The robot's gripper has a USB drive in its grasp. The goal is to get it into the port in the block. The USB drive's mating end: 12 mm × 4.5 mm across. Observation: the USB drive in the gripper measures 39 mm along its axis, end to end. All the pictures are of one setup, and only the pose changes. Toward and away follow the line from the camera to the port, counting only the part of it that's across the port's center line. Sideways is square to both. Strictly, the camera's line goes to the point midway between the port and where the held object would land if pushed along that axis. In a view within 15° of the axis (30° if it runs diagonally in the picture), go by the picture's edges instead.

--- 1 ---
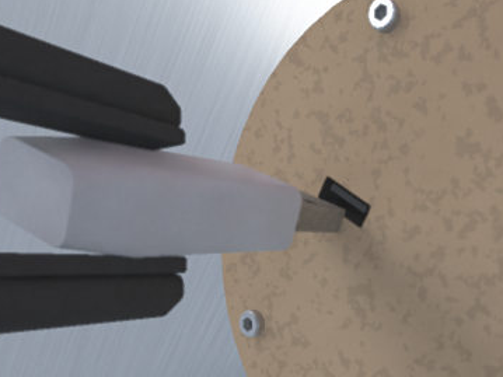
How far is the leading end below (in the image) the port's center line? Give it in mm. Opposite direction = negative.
+2.3

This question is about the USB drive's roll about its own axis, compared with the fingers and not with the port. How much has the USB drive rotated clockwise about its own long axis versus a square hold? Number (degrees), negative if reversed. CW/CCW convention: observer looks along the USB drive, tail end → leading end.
+23.9

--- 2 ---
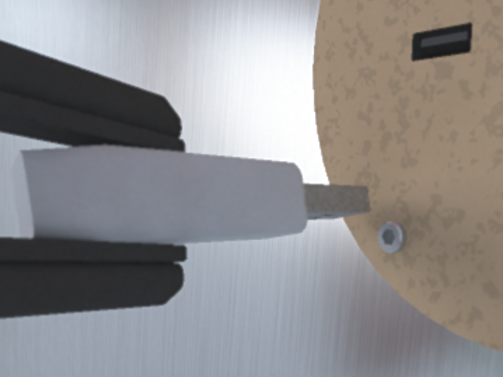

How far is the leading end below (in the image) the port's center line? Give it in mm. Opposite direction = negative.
+31.6

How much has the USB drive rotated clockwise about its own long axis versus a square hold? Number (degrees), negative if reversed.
-0.1

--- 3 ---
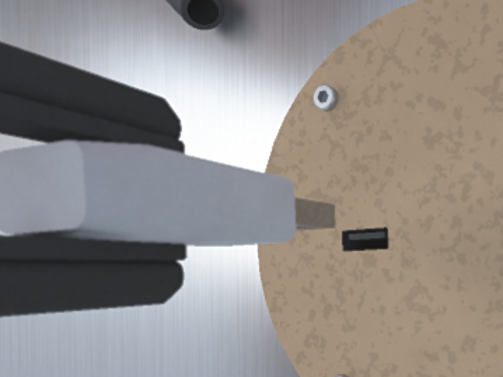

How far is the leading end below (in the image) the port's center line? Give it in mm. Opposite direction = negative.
-3.7

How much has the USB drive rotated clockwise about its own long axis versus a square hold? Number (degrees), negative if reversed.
-0.2
